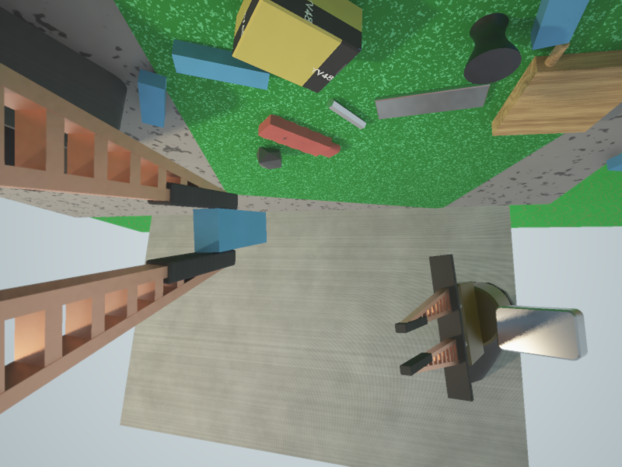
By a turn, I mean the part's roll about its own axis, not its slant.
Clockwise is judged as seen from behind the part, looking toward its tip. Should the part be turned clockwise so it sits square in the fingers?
Yes
